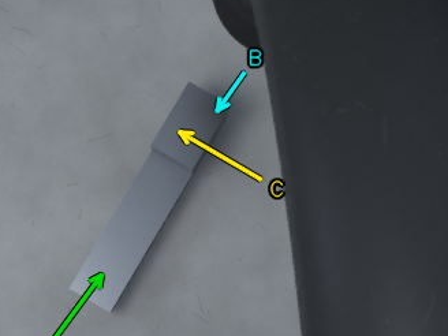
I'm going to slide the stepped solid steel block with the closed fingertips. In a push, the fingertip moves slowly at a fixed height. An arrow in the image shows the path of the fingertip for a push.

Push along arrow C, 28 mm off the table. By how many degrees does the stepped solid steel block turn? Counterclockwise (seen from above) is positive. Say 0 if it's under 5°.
18

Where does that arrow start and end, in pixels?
From (260, 179) to (180, 132)
